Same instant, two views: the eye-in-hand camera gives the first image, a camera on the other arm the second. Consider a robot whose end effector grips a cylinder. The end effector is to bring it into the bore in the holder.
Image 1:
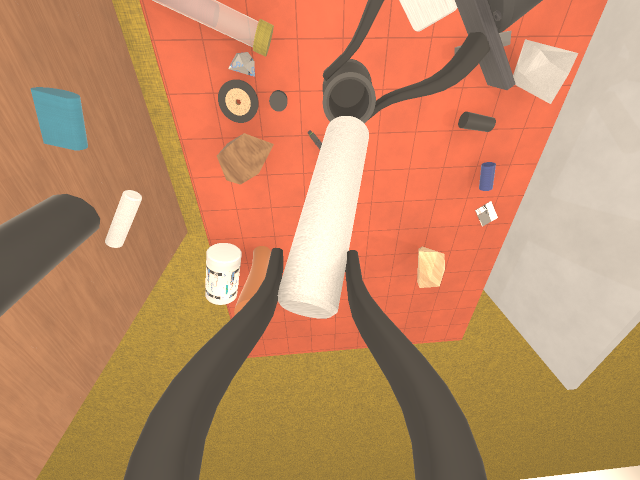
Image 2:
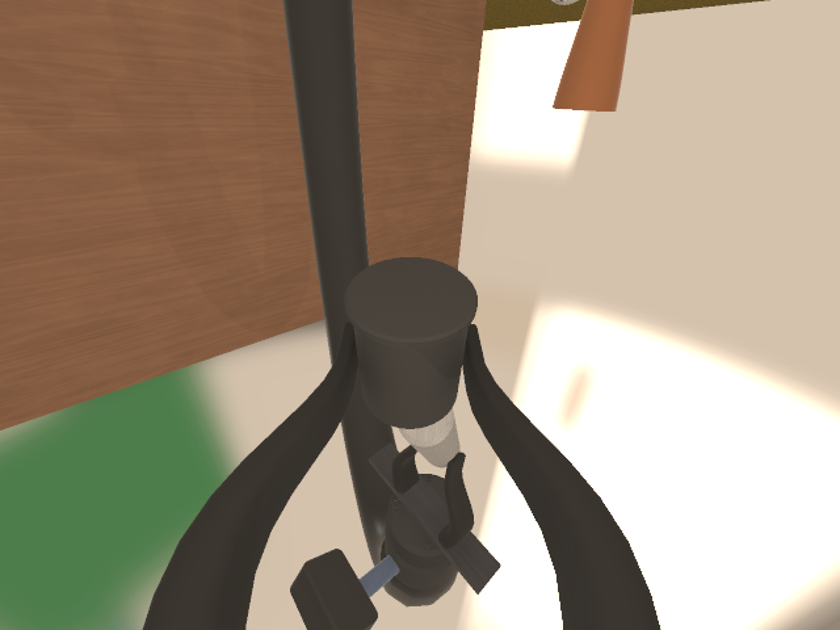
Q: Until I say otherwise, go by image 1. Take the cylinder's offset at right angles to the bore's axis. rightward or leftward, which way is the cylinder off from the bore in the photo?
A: leftward
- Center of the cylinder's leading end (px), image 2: (424, 415)
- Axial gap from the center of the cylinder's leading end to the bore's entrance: 2.76 cm
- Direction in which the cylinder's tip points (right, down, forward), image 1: [0.21, -0.85, 0.48]

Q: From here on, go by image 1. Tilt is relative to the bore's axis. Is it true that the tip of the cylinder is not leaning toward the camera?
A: No
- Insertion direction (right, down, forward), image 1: [0.04, -0.65, 0.76]
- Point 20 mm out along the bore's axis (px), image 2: (409, 418)
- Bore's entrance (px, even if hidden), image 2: (410, 386)
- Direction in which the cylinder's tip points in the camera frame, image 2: [-0.12, -0.46, -0.88]
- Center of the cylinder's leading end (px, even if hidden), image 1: (347, 132)

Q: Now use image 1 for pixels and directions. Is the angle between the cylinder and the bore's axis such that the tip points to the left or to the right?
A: Right

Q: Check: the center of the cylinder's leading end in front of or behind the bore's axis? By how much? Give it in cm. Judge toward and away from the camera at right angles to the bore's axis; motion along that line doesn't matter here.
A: Behind, 0.80 cm
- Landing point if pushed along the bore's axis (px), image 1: (346, 117)
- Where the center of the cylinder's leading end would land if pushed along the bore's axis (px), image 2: (426, 371)
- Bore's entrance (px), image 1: (349, 102)

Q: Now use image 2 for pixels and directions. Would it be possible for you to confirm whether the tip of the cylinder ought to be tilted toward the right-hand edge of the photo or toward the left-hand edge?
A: It ought to be tilted toward the right-hand edge.

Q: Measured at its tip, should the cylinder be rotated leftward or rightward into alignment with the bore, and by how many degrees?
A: Rightward, 8°
